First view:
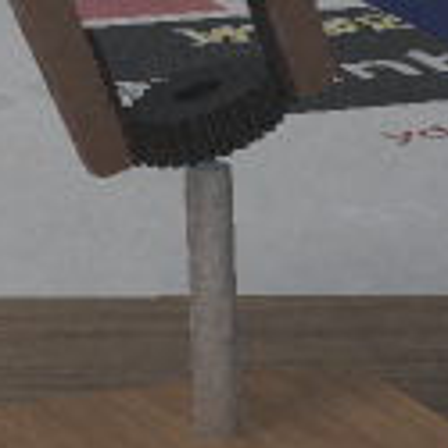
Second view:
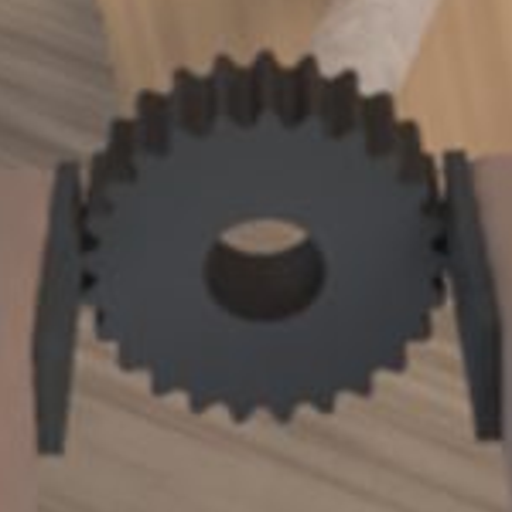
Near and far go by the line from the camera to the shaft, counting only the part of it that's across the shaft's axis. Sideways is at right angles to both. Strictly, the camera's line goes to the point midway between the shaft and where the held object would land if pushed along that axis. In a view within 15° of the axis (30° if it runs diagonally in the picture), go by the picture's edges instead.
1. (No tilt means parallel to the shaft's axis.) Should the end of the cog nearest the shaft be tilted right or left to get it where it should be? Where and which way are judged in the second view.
right
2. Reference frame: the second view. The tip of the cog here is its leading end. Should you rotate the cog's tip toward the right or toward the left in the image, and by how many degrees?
Toward the right, 16°
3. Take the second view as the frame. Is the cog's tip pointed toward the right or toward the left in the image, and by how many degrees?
Toward the left, 16°
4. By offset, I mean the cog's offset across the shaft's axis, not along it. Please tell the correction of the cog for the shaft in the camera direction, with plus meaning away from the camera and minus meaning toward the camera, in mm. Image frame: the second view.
+0.9 mm
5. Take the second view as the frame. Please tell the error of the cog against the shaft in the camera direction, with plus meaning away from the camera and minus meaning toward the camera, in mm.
-0.9 mm
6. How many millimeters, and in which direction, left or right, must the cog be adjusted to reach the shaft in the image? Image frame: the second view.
1.4 mm, right
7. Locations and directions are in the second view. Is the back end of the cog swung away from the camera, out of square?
No
